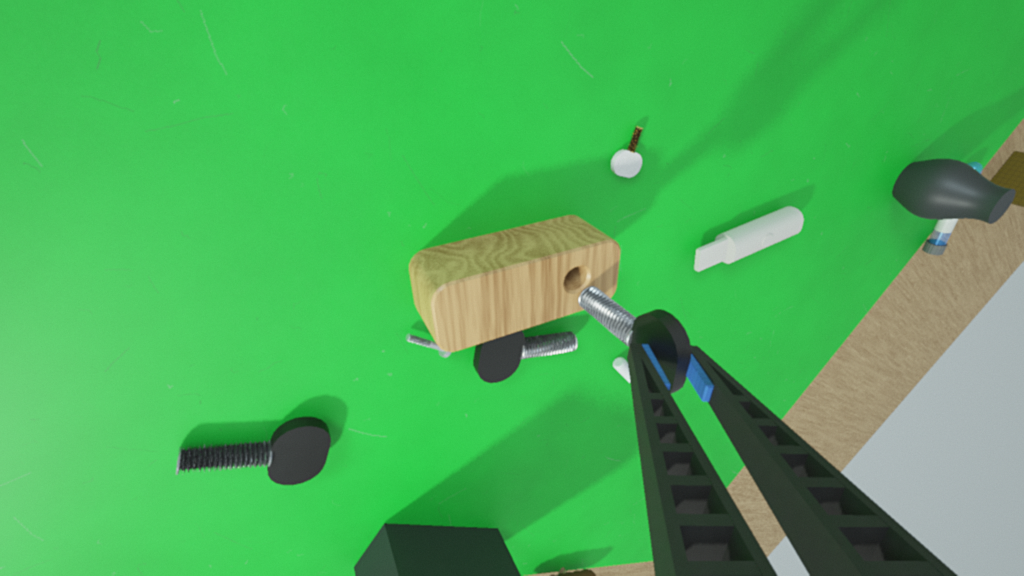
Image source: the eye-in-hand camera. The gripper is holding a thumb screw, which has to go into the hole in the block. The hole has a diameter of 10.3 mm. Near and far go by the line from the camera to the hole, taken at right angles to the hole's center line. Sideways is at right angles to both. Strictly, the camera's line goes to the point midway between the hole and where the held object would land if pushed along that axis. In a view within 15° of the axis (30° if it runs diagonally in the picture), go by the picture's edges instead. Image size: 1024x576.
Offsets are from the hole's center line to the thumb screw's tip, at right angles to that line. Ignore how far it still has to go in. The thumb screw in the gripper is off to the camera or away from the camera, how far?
Away from the camera, 10 mm.
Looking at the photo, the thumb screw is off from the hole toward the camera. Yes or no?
No
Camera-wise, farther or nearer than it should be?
Farther
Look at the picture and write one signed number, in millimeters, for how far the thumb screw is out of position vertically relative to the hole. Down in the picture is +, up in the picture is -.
+2 mm
